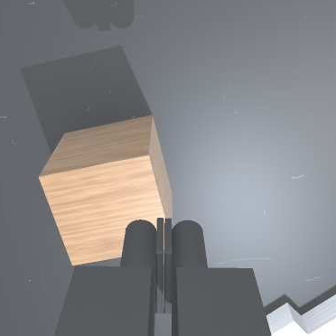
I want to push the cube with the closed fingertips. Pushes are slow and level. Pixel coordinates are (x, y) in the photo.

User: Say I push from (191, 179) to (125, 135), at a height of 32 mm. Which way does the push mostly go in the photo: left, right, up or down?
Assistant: left

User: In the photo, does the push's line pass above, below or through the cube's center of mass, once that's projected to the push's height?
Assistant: Above it

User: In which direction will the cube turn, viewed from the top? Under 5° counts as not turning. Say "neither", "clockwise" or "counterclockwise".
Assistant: counterclockwise
